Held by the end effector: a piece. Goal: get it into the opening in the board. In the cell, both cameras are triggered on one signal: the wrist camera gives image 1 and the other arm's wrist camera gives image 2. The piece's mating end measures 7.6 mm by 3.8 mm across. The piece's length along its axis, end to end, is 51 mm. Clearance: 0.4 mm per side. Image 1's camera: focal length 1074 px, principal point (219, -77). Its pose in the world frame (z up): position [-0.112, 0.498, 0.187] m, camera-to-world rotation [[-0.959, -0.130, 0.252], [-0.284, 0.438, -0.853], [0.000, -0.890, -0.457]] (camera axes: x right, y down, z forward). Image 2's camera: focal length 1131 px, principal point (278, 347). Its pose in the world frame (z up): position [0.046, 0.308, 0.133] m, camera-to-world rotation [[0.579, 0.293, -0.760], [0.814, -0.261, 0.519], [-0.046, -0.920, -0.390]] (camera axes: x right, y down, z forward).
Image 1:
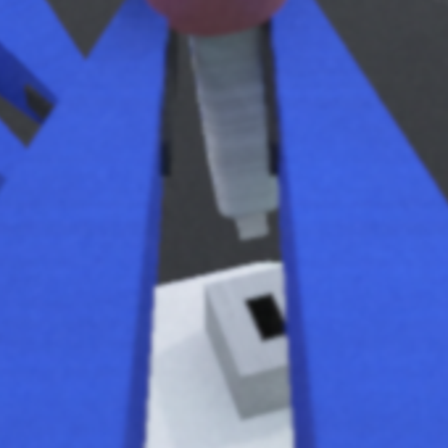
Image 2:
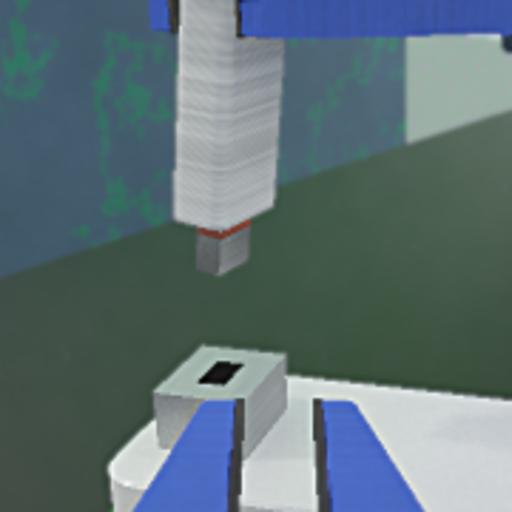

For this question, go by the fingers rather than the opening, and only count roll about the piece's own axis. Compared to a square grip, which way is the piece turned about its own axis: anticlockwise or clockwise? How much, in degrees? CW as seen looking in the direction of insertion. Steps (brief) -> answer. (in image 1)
Across its lower end, its midline runs from (236, 221) to (263, 215)
Square in the fingers, that would run from (236, 219) to (263, 217)
So it's rolled about 8° anticlockwise
=> 8 degrees anticlockwise

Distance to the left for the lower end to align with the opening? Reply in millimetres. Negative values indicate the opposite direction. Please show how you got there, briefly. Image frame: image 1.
Lower end at (249, 218), opening at (267, 316)
Gap along the axis ≈ 17.8 mm
Pushed straight in, it lands at (248, 310)
Its miss has a component of 19.0 px to the left
Scale that way ≈ 6.81 px/mm
Offset = 19.0 / 6.81 = 2.8 mm
=> -2.8

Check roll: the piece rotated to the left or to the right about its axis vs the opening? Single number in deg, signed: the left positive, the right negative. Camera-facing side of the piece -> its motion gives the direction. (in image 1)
10

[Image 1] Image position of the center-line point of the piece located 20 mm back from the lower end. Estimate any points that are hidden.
(233, 106)

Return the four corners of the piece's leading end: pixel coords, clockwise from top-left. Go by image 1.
(232, 202), (258, 197), (268, 235), (240, 240)

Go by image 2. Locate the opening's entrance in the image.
(221, 373)

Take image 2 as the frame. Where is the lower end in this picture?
(222, 265)

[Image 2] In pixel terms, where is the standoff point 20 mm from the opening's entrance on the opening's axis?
(211, 244)

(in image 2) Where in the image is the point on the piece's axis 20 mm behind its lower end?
(229, 125)

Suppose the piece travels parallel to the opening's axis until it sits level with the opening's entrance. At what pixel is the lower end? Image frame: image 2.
(230, 379)

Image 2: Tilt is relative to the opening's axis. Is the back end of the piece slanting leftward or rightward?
It slants rightward.

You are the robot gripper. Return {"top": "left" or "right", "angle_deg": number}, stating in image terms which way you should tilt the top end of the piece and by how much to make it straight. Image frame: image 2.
{"top": "left", "angle_deg": 6}
